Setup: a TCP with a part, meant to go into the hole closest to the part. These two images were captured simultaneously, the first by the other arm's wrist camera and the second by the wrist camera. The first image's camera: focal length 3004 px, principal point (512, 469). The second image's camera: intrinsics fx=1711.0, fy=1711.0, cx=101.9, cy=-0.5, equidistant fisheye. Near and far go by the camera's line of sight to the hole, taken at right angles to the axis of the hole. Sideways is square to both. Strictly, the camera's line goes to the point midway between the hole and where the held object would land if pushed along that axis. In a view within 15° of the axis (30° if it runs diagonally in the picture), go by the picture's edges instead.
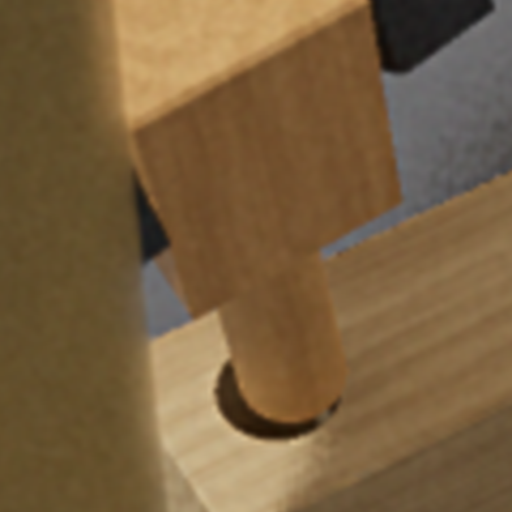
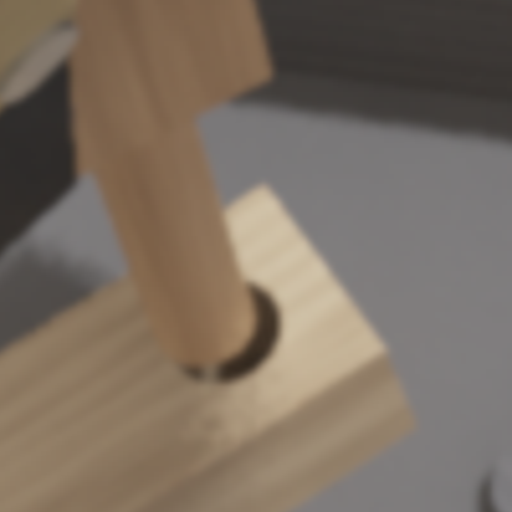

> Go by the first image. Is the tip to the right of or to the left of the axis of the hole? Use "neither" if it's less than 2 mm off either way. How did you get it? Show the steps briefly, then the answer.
Tip at (292, 372), hole at (278, 389)
Gap along the axis ≈ 2.1 mm
Pushed straight in, it lands at (293, 387)
Its miss has a component of 16.0 px to the right
Scale that way ≈ 11.67 px/mm
Offset = 16.0 / 11.67 = 1.4 mm
Answer: neither

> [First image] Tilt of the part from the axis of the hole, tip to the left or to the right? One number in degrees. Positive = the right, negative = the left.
4

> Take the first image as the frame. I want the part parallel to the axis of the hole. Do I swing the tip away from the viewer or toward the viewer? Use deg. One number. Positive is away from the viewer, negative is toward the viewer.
-9

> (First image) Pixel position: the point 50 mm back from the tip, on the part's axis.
(207, 57)

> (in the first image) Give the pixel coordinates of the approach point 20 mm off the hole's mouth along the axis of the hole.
(263, 243)

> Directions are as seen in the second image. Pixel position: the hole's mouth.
(224, 330)

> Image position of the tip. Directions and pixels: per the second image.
(204, 324)

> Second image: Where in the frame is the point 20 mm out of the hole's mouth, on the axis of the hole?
(162, 224)

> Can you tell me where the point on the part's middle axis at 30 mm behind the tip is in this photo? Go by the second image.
(127, 98)

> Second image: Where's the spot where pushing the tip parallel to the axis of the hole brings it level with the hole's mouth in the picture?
(210, 334)
